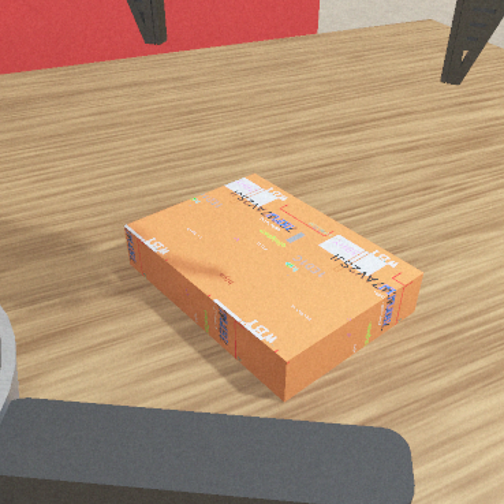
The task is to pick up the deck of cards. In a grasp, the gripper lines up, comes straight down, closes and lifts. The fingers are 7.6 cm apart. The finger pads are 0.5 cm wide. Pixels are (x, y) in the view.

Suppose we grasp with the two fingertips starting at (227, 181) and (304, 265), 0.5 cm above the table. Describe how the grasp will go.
A finger hits the deck of cards on the way in.
